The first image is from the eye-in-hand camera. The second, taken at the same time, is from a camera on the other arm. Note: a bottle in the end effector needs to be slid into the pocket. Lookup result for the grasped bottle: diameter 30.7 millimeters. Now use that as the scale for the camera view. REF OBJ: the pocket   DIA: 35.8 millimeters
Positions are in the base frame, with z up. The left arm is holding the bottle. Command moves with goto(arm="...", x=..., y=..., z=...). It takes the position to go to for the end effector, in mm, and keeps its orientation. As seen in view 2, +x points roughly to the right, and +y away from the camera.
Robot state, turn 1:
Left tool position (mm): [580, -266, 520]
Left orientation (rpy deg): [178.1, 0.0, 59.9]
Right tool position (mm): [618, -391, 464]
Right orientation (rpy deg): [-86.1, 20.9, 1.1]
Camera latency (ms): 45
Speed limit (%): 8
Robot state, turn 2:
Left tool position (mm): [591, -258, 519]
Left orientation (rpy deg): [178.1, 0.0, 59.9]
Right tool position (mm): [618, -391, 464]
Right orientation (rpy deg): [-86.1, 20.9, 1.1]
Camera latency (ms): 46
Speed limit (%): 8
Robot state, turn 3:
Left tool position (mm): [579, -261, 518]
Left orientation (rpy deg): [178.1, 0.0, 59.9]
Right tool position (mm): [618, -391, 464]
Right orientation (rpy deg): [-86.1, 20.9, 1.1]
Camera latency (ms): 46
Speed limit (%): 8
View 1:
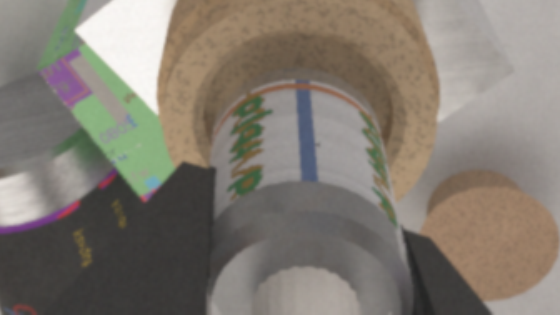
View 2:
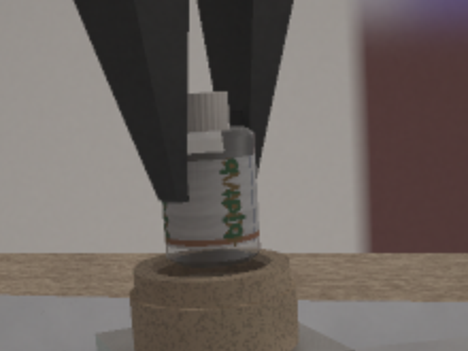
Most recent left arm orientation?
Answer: [178.1, 0.0, 59.9]
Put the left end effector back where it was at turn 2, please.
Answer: goto(arm="left", x=591, y=-258, z=519)
